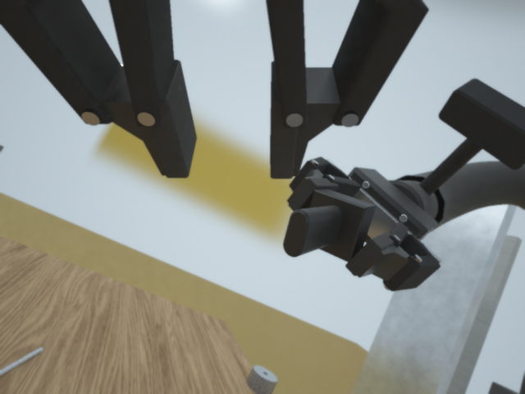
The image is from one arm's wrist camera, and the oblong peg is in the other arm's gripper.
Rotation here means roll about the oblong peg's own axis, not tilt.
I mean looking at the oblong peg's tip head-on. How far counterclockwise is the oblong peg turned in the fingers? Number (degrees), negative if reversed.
+24
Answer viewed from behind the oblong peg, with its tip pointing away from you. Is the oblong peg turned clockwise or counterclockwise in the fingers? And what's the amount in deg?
Clockwise, 24 degrees
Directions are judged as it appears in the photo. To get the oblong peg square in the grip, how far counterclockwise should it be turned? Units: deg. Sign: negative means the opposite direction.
-24
